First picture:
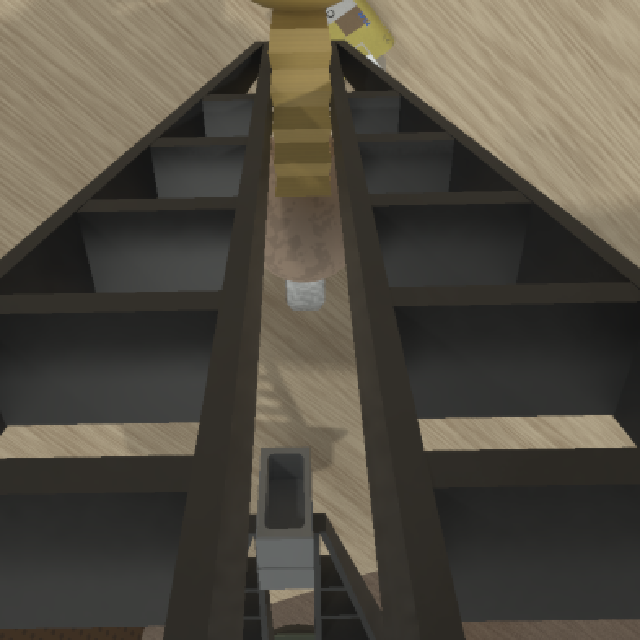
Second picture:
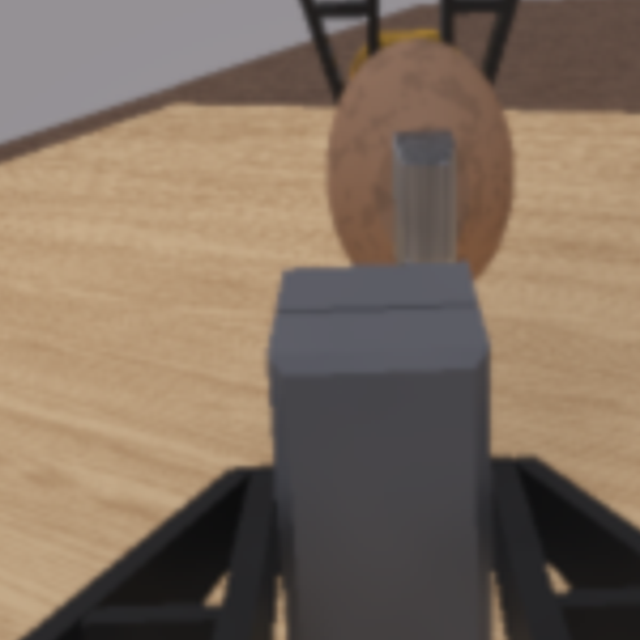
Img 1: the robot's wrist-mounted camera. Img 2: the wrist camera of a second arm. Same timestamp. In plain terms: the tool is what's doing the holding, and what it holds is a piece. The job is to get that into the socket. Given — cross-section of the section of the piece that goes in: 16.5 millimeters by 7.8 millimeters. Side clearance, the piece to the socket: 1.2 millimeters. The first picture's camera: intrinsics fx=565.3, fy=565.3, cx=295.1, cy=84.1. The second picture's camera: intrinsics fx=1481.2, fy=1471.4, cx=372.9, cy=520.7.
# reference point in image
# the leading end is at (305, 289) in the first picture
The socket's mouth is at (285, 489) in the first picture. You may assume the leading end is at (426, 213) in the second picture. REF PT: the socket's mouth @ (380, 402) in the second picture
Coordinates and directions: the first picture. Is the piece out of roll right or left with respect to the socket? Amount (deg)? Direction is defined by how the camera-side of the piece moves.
0°
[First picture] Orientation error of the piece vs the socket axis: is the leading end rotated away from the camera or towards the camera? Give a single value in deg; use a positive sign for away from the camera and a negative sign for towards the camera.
1
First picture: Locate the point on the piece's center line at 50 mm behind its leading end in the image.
(300, 77)
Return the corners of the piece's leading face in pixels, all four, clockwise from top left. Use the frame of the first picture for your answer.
(292, 269), (317, 268), (319, 310), (291, 311)
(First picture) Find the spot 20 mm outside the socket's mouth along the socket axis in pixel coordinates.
(282, 439)
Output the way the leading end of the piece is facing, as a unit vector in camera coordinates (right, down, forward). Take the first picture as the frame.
[0.02, 0.91, 0.42]
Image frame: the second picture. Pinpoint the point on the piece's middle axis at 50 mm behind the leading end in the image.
(413, 142)
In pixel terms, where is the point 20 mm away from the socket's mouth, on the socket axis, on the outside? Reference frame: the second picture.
(377, 332)
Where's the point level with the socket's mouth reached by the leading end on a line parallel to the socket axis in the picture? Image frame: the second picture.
(462, 395)
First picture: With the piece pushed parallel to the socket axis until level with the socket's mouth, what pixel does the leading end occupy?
(309, 490)
